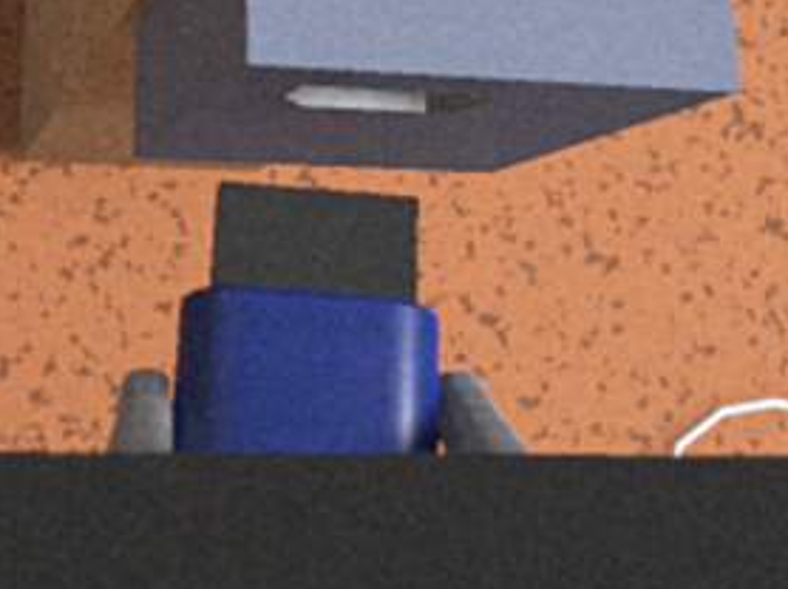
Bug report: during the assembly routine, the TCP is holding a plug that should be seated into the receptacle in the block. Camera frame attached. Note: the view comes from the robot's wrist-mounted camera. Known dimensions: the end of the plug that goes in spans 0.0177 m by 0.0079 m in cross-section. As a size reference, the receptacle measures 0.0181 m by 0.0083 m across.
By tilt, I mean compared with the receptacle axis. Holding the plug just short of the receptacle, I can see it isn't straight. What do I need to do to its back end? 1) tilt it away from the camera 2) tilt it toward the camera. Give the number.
1
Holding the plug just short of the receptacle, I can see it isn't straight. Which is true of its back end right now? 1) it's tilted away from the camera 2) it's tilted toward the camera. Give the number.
2
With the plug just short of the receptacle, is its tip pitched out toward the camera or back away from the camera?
Back away from the camera
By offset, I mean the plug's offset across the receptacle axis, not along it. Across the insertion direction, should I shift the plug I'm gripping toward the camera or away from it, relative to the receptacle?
I should shift it away from the camera.
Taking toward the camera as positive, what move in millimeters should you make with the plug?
-4 mm
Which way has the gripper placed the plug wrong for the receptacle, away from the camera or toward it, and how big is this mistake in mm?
Toward the camera, 4 mm.
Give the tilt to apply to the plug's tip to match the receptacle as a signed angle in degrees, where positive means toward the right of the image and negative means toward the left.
-3°
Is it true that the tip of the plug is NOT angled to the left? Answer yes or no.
yes
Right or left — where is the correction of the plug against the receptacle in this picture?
Right
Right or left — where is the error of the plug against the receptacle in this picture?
Left
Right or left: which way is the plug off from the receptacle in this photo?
It's off to the left.
